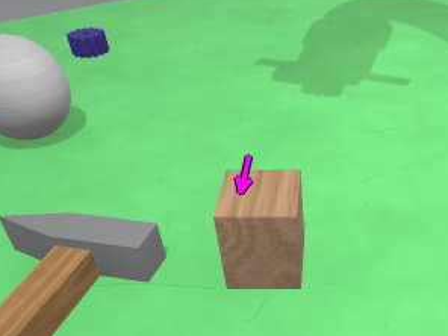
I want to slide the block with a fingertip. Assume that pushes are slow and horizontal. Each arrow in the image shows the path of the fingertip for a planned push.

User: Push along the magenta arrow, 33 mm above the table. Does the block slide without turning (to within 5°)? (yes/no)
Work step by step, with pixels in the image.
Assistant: The push goes from (248, 157) to (241, 191).
In the image, it goes mostly down.
The center of mass is at (263, 229). Projected to the push's height, it's at (261, 209).
The push's line passes left of the center of mass.
Pushing down, left of the center of mass, turns it counterclockwise.
Answer: no
